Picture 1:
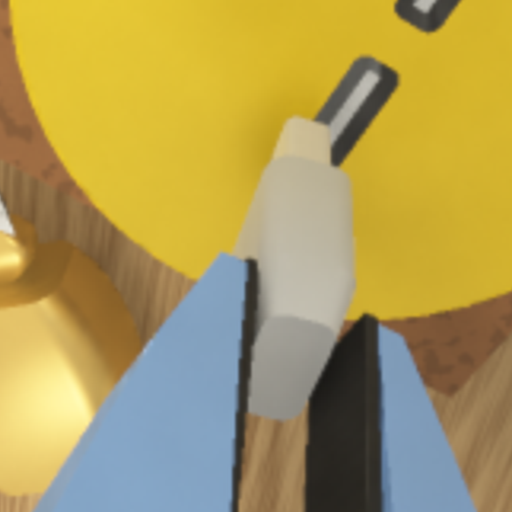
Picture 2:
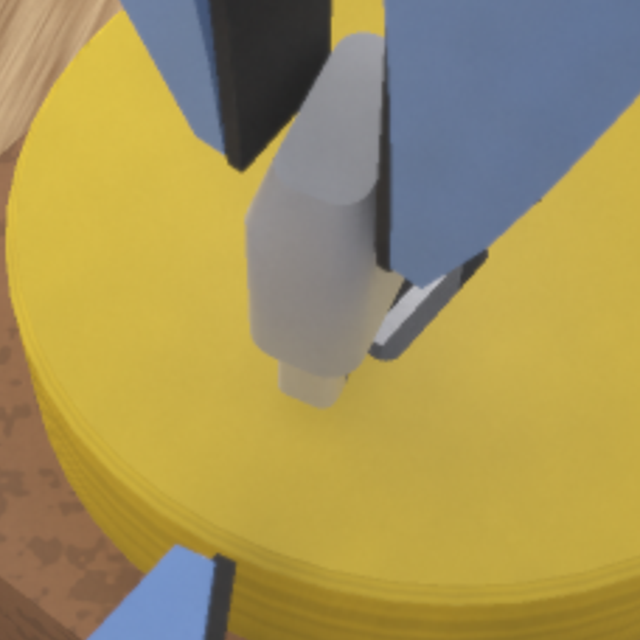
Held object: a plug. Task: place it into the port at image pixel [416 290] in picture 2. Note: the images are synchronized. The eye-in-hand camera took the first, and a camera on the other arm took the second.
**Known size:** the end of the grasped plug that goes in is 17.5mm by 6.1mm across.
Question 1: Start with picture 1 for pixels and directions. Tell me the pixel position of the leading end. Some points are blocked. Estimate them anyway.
[290, 171]

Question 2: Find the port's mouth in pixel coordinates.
[345, 117]

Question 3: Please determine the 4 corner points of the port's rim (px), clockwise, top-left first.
[361, 50], [405, 76], [329, 180], [287, 156]

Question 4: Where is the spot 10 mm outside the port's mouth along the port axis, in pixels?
[345, 153]

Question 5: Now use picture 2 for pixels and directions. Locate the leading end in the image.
[339, 328]

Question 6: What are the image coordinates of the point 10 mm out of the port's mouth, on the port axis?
[423, 229]

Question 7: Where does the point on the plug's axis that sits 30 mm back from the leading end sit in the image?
[350, 157]

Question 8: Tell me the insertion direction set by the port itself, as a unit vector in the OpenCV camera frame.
[0.02, 0.51, 0.86]

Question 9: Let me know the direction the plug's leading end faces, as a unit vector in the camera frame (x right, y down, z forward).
[0.02, 0.39, 0.92]

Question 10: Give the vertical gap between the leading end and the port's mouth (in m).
0.0023 m

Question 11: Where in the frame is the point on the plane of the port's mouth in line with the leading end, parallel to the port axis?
[338, 341]

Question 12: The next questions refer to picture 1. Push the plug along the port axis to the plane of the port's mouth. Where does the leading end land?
[291, 163]

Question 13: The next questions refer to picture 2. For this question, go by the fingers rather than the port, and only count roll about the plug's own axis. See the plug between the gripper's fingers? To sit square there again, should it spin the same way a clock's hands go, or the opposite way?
It should spin the same way as a clock's hands, by 13°.

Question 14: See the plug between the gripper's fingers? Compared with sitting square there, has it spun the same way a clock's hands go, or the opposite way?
It has spun the opposite way to a clock's hands, by 13°.

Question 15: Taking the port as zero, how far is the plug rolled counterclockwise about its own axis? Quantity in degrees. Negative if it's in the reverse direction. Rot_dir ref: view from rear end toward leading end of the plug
13

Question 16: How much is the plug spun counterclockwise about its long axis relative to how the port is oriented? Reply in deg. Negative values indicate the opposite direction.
13

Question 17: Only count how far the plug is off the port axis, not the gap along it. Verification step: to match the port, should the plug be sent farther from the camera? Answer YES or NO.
YES

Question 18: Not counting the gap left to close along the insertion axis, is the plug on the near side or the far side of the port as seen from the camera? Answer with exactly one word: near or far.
near

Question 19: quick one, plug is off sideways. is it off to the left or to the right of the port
to the left

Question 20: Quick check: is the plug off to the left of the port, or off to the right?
It's off to the left.

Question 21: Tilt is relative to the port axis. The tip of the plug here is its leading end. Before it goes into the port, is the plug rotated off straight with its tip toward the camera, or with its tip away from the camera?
It's rotated with its tip away from the camera.

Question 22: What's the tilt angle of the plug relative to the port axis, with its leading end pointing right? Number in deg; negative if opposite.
-1

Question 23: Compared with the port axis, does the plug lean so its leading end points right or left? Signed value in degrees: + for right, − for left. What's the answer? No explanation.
-1

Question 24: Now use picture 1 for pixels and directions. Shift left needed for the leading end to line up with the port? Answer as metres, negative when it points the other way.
-0.0069

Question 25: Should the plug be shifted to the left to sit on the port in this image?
No

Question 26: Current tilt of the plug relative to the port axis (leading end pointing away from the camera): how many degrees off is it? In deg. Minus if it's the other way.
-7

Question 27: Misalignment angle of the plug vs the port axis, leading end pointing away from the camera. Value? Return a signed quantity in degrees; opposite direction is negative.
-7
